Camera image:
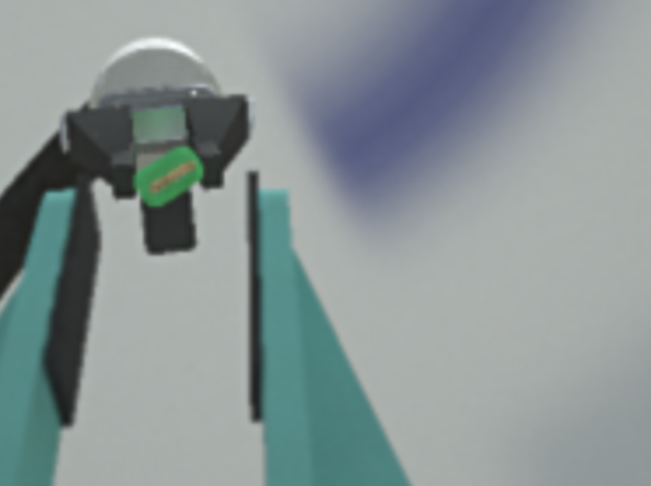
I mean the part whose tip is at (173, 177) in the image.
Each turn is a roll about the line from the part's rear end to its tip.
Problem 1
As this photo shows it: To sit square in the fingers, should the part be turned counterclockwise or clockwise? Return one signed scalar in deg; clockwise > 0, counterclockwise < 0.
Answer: 26
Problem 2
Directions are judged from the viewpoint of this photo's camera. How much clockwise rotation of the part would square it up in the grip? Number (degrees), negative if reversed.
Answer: 26
